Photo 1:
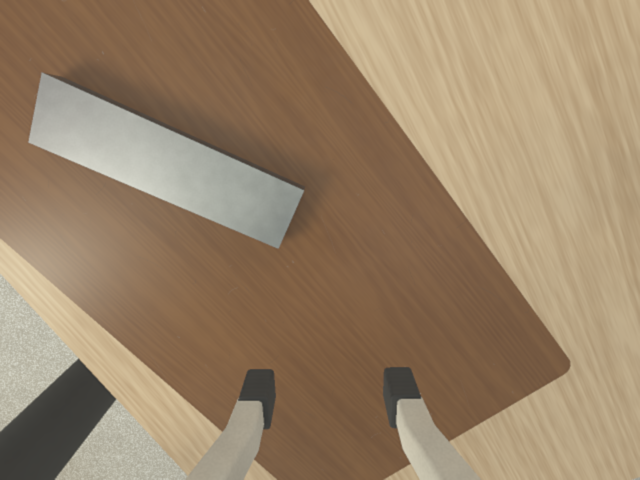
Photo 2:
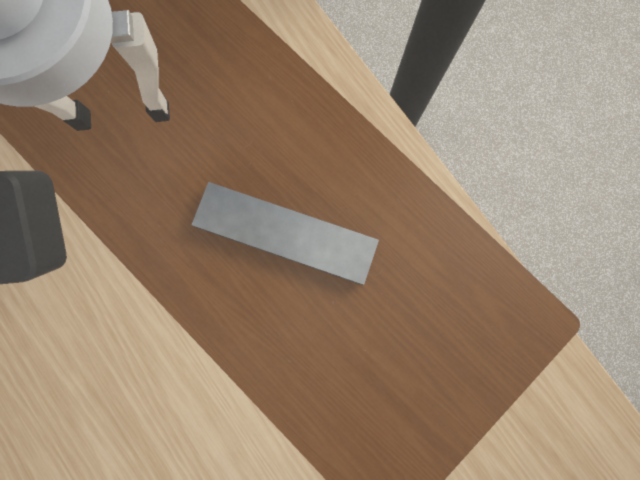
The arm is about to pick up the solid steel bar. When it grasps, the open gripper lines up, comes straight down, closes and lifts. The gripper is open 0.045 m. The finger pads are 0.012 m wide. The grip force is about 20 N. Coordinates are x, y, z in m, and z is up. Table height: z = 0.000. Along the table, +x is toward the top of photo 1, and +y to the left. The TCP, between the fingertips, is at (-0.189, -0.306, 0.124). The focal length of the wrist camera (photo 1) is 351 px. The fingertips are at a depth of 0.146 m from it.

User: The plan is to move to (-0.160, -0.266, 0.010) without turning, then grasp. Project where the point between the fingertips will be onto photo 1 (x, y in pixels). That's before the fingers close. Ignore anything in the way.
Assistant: (269, 237)

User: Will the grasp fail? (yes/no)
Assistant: yes

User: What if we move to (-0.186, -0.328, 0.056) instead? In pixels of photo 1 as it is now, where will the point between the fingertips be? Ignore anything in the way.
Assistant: (363, 301)

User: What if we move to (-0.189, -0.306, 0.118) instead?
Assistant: (328, 373)

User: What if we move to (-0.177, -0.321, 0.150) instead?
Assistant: (373, 406)

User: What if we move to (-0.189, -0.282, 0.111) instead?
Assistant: (276, 362)

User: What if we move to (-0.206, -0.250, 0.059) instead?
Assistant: (236, 332)

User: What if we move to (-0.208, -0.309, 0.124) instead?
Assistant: (334, 420)

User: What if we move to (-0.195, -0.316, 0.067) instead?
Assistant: (344, 323)
